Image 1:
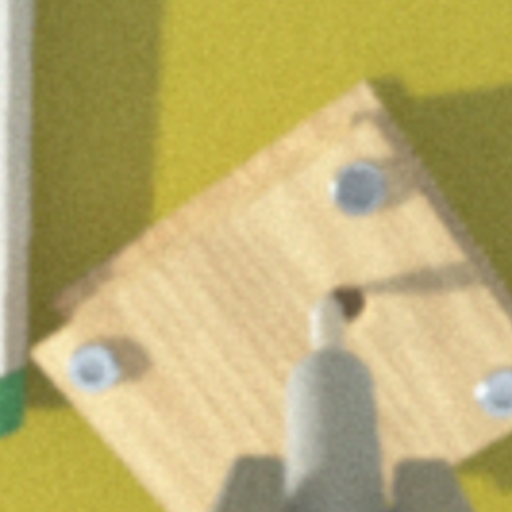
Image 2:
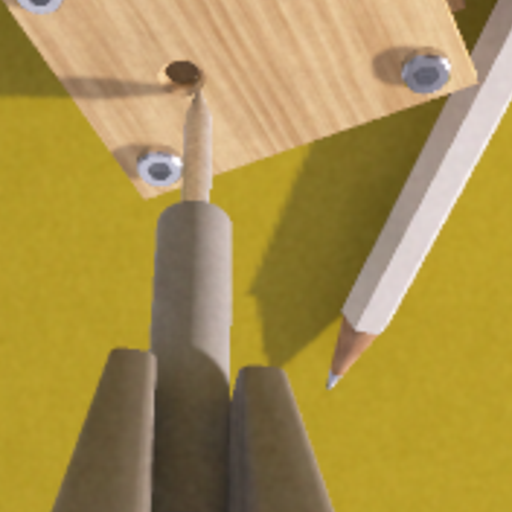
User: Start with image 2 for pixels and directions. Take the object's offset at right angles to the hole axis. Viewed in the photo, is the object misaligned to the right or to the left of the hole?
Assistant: Right
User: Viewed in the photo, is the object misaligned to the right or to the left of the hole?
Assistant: Right
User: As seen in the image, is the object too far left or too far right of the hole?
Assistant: Too far right
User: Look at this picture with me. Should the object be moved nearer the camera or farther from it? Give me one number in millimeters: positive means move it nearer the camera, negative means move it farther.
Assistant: +1.9 mm
